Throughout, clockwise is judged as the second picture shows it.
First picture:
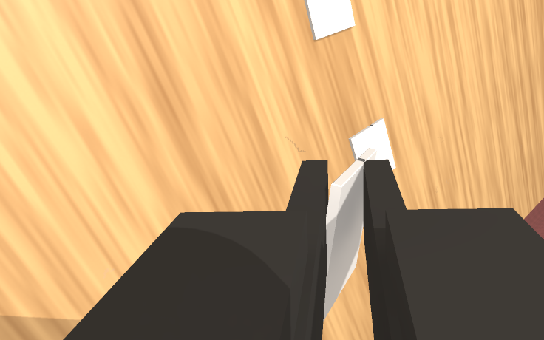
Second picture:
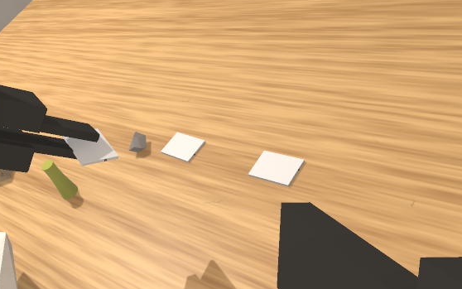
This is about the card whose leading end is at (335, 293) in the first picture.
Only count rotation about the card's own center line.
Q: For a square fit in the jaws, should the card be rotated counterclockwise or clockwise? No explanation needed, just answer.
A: Clockwise
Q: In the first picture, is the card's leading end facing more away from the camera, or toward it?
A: Away
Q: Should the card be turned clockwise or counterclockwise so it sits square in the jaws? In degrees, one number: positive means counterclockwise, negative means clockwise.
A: -20
